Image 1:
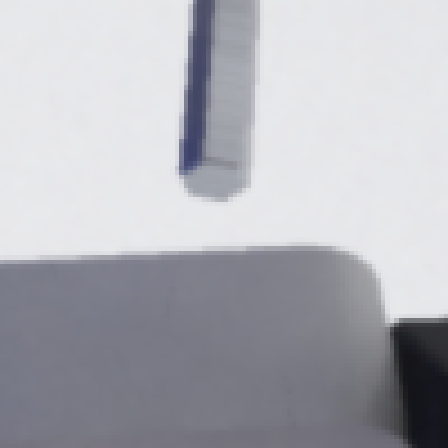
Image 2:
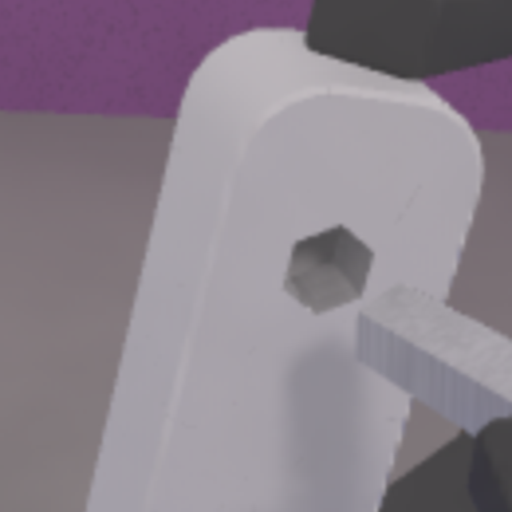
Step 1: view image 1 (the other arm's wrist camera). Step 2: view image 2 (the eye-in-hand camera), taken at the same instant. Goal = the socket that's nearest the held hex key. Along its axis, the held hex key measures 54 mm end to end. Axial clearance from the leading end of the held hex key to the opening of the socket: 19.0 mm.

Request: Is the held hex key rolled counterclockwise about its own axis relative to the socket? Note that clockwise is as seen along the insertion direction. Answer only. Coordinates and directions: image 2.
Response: Yes
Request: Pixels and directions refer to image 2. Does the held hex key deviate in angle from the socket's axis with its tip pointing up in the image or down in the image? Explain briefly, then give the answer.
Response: Tip at [395, 329]
20 mm back along its center line: [499, 390]
If it were straight, that would be at [474, 427]
The difference has a component of 35.6 px up in the image
At about 12.12 px/mm, that's 35.6 / 12.12 = 2.9 mm
Its rear end leans asin(2.9 / 20) = 8° that way, so its tip points down in the image
Final answer: Down
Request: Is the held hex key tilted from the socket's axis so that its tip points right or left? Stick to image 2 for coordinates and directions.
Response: Left
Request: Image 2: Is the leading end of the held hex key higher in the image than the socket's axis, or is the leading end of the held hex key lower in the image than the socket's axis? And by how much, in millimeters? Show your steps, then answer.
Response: Tip at [395, 329], socket at [328, 270]
Gap along the axis ≈ 19.0 mm
Pushed straight in, it lands at [334, 253]
Its miss has a component of 16.8 px up in the image
Scale that way ≈ 10.15 px/mm
Offset = 16.8 / 10.15 = 1.7 mm
Final answer: 1.7 mm higher
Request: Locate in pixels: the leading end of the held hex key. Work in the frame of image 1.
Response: [214, 182]
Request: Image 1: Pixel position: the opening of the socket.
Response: [216, 320]
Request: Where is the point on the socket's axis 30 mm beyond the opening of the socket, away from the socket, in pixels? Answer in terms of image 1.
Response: [189, 113]
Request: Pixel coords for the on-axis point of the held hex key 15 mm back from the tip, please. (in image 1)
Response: [221, 82]
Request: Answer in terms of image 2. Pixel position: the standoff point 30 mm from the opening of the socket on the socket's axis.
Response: [428, 399]
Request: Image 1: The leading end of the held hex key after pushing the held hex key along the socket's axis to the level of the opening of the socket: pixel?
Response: [232, 318]
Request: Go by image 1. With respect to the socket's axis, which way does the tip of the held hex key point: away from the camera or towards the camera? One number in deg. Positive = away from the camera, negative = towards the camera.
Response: +2
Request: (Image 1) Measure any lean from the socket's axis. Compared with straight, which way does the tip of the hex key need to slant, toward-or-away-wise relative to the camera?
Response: Toward the camera
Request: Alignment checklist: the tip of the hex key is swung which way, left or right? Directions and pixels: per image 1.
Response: left
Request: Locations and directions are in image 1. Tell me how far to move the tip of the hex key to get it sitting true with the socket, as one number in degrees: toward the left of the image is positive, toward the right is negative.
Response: -9°
